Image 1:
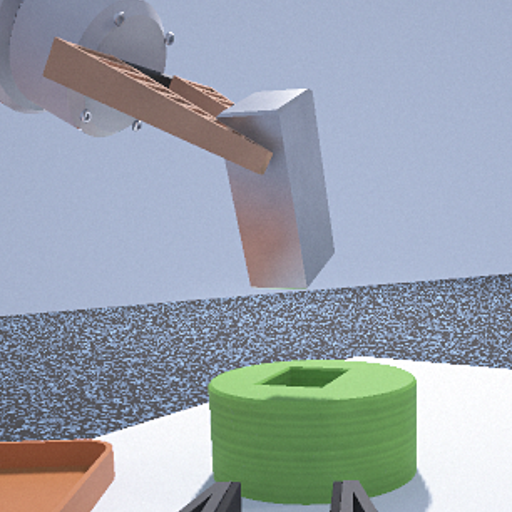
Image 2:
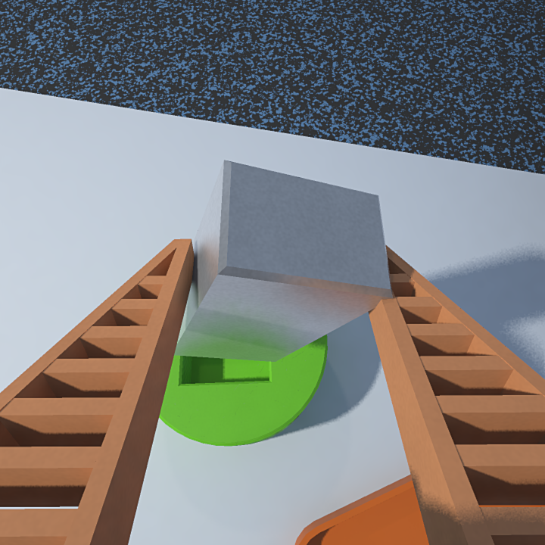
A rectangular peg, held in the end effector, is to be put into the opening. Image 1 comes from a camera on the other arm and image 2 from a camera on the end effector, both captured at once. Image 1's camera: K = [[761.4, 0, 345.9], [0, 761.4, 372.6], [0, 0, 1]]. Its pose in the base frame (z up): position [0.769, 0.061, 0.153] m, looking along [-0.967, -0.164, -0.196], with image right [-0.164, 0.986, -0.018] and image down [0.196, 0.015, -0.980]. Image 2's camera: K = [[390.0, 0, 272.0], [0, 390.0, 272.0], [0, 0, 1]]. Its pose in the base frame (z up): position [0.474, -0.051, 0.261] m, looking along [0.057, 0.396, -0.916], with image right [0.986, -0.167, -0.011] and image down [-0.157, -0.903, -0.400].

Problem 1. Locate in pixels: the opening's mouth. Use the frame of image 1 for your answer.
(304, 376)

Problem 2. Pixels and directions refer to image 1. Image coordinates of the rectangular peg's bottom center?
(294, 272)

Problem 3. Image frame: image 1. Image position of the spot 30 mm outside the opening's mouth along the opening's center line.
(302, 306)

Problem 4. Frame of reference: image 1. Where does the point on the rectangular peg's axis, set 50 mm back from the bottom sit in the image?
(273, 150)

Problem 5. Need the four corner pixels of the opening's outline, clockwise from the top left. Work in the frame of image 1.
(256, 384), (290, 366), (348, 369), (320, 387)

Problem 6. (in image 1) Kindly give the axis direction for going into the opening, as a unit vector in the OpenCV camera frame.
[0.02, 0.98, 0.20]

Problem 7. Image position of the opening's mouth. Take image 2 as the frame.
(225, 350)

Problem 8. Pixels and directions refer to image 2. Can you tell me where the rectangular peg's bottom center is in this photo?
(225, 323)

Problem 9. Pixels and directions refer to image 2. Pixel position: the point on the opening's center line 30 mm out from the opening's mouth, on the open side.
(215, 332)

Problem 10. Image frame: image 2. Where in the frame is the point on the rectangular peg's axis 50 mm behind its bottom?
(278, 264)

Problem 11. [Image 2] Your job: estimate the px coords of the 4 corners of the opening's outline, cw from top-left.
(184, 321), (267, 318), (269, 380), (180, 383)

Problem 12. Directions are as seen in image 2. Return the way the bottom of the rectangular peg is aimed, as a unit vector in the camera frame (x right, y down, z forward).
[-0.34, 0.39, 0.86]

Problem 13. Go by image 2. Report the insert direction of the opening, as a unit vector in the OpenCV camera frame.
[0.01, 0.40, 0.92]

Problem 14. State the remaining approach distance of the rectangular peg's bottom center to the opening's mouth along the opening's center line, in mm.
45 mm

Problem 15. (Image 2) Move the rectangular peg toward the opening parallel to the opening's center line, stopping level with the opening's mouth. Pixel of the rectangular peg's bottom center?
(238, 351)

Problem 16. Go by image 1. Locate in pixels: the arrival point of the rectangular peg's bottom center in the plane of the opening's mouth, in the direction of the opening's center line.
(297, 378)

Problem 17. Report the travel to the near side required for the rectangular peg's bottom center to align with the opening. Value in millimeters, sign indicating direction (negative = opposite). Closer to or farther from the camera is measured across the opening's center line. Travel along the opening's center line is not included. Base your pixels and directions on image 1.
-5

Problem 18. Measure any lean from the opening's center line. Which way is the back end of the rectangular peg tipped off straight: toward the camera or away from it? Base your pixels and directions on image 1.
The back end is tipped toward the camera.

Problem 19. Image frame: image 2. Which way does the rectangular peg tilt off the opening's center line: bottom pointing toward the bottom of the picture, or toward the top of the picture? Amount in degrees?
Down, 1°
